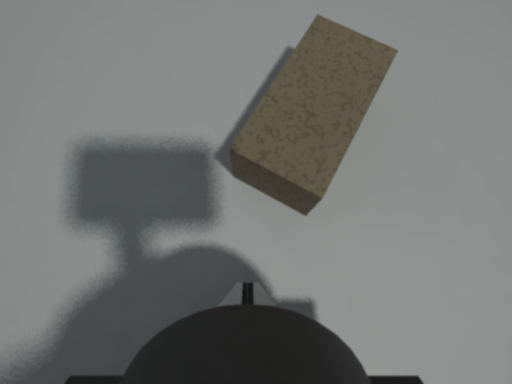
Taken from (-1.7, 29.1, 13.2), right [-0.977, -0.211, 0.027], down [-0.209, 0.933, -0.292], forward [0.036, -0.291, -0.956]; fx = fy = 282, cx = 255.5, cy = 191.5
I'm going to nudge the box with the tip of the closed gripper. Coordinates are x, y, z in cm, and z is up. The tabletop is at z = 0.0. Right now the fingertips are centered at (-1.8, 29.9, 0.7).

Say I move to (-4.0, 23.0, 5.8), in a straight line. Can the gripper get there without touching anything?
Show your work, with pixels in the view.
Path of the gripper's tip: (247, 298) to (362, 93)
Height above the table: 0.7 cm to 5.8 cm
Nothing is in the way.
Answer: Yes

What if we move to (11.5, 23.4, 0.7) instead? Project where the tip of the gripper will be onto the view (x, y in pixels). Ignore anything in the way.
(14, 103)

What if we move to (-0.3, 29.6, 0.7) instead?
(213, 281)

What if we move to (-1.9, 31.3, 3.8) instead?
(239, 355)

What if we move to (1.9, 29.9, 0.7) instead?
(161, 278)
